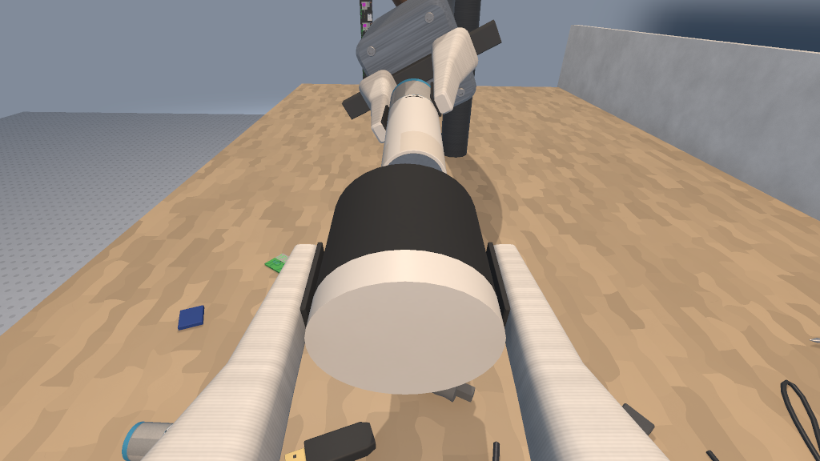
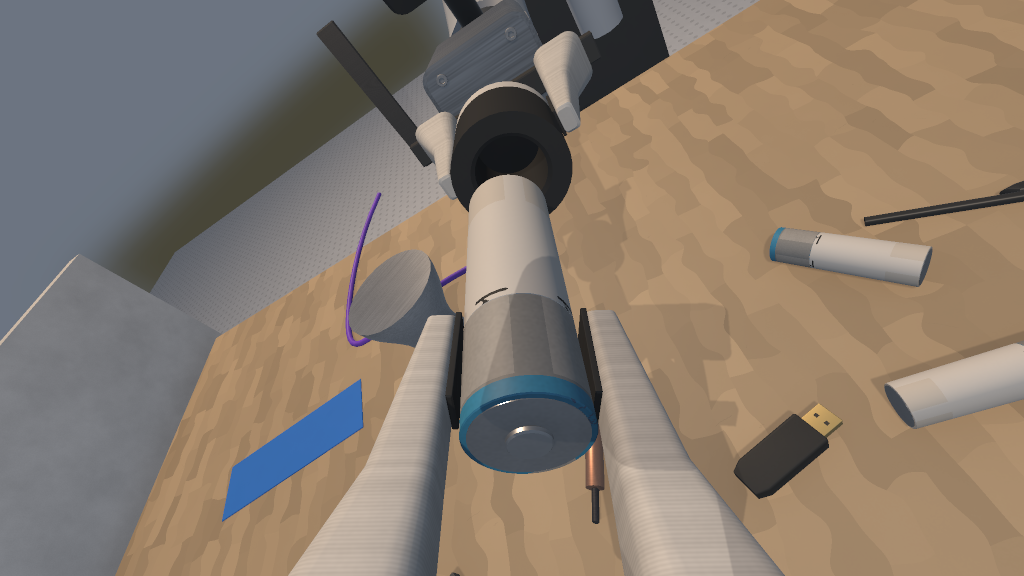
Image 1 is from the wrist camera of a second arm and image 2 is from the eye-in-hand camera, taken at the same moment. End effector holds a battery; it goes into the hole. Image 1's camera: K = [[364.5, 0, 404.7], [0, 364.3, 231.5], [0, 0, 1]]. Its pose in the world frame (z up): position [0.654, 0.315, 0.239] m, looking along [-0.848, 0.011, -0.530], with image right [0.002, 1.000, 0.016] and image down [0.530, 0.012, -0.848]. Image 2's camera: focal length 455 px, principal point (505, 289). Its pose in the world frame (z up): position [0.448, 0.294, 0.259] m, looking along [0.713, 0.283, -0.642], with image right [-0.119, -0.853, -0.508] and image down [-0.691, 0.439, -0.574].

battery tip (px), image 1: (413, 181)
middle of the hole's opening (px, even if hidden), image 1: (405, 226)
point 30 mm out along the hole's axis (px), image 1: (405, 167)
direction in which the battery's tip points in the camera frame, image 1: [-0.02, 0.63, -0.78]
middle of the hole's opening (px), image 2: (511, 174)
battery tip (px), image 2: (507, 210)
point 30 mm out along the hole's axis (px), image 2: (517, 220)
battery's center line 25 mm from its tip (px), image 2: (512, 264)
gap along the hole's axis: 0.022 m
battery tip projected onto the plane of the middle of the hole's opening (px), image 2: (504, 178)
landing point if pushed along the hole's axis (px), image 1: (414, 226)
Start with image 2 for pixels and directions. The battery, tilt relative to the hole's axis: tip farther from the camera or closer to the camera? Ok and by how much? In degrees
1.9° closer
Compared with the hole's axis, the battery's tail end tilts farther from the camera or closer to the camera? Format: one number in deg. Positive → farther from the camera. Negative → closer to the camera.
1.9
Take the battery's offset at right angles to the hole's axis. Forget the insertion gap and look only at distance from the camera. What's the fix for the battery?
Move it toward the camera.
